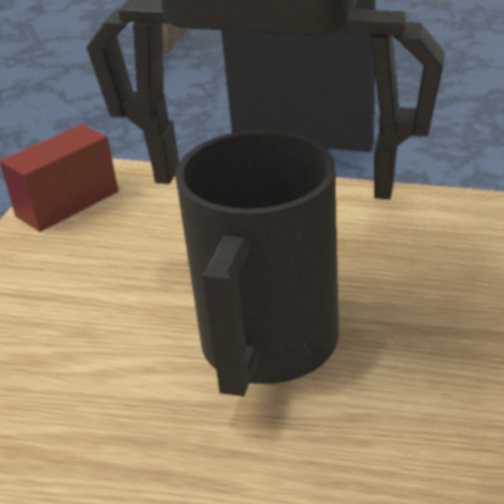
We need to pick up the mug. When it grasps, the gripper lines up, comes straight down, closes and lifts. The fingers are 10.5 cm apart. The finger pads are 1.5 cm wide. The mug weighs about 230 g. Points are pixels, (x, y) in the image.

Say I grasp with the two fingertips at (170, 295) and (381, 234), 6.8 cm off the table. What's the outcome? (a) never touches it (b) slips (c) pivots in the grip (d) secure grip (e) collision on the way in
d
